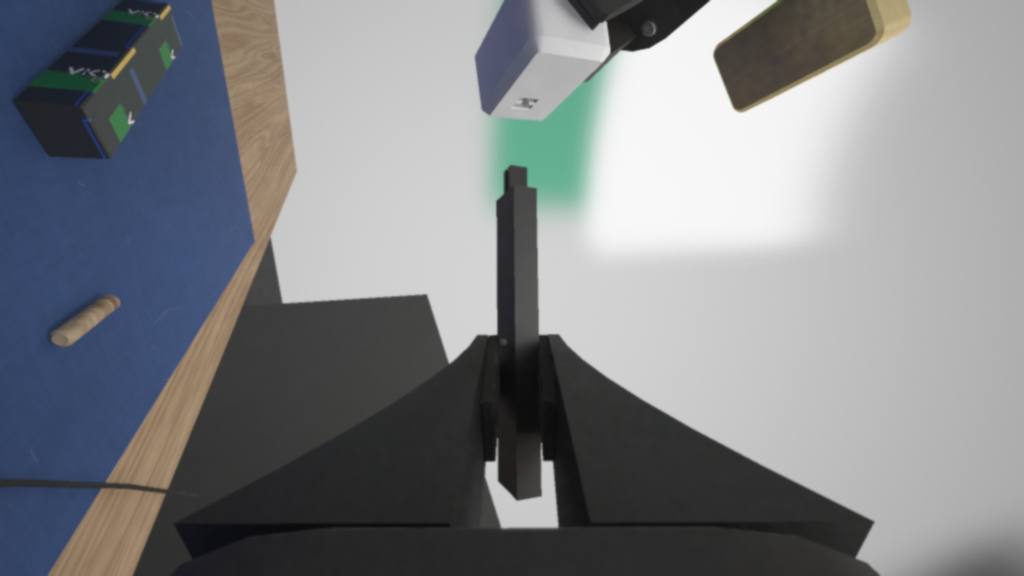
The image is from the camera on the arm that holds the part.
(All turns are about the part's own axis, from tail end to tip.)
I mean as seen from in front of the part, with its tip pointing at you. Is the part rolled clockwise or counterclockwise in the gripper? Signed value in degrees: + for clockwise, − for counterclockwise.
-23
